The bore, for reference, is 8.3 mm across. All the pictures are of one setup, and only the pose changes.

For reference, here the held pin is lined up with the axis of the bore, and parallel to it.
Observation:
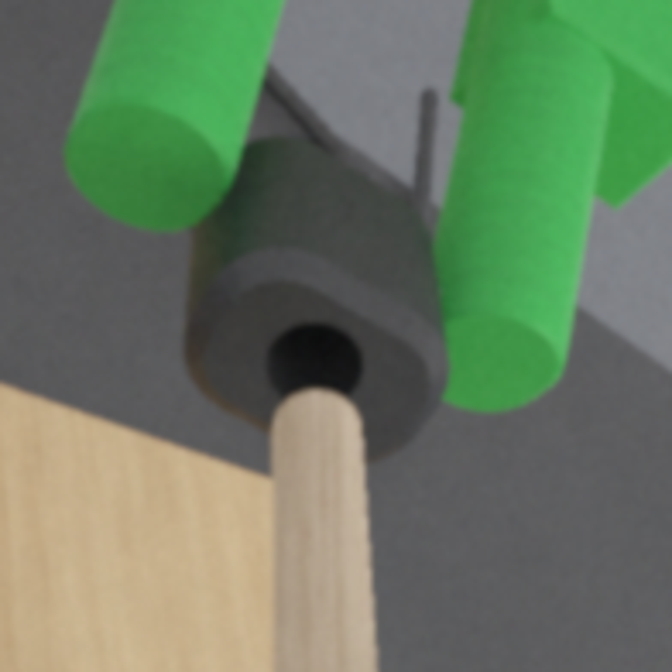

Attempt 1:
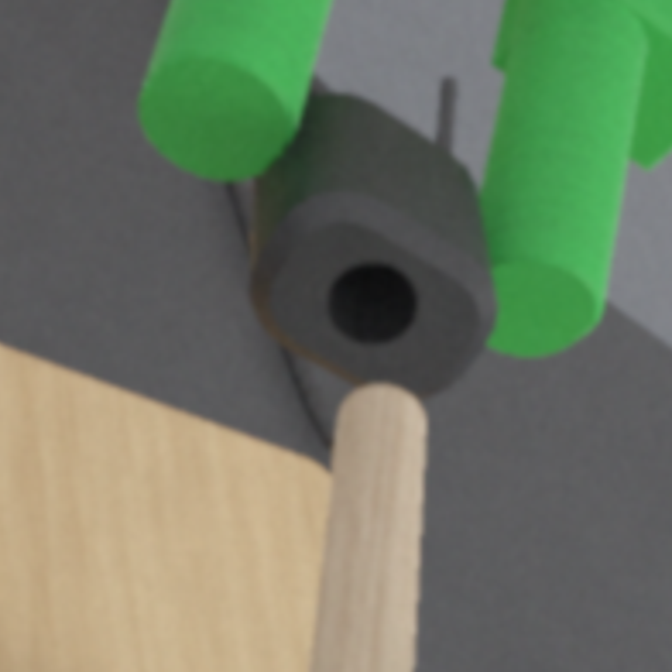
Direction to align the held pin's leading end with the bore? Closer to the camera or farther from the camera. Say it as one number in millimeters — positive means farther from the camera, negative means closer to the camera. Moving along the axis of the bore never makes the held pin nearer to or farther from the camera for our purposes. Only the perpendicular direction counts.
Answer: 1.6

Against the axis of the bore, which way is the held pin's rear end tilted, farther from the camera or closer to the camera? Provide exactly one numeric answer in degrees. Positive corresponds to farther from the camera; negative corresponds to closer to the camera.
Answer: 0

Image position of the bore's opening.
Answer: (372, 304)

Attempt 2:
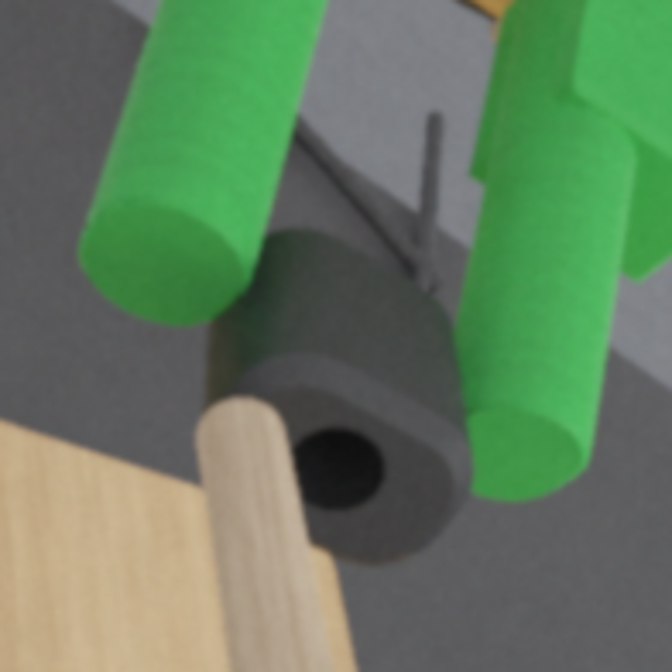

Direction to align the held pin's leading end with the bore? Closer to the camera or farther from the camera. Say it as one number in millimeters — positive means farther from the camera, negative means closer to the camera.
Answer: 3.5

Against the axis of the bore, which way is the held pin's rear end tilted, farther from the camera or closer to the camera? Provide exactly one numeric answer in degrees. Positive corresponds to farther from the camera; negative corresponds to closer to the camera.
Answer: -1

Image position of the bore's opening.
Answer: (336, 470)

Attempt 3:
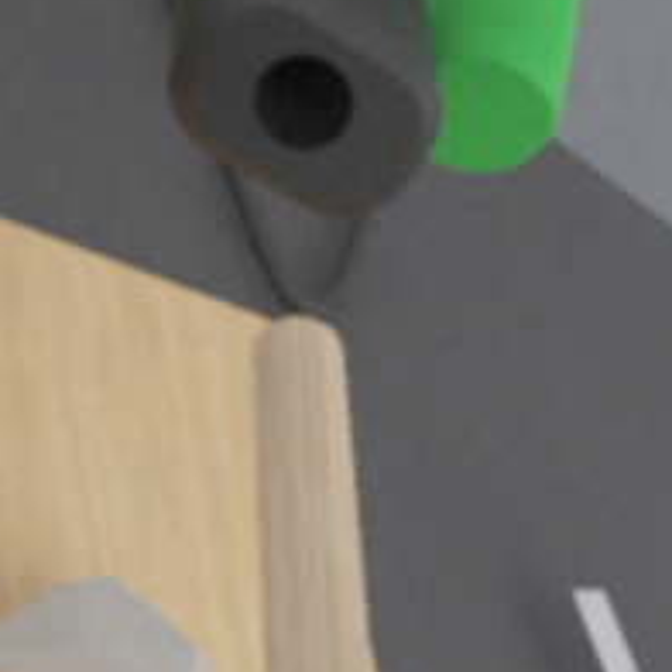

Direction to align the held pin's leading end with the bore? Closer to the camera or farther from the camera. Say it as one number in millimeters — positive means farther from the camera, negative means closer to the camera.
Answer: -8.4

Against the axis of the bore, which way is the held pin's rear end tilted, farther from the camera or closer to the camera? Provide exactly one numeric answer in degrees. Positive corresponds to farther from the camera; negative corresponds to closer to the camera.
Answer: 6

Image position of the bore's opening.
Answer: (303, 103)
